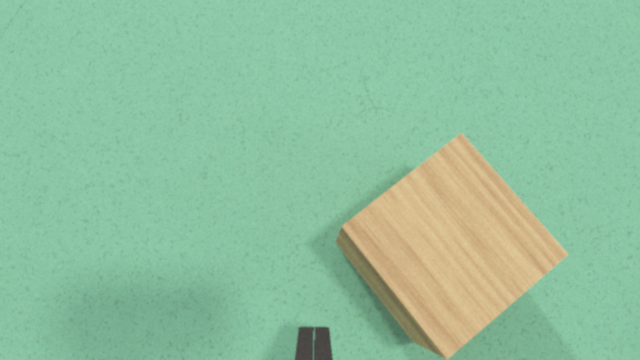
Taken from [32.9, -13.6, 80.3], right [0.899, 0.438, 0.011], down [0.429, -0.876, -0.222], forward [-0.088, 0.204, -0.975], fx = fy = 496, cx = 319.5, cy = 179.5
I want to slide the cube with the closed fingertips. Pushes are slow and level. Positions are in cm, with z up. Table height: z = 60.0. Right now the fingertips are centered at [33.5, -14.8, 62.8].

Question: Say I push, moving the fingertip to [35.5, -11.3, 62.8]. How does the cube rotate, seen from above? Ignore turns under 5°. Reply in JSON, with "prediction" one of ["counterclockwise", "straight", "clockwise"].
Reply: {"prediction": "straight"}

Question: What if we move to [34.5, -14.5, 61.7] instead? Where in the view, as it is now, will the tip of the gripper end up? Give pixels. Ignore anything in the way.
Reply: [344, 337]

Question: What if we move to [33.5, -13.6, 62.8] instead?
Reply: [329, 301]

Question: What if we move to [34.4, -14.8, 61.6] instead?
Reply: [337, 344]
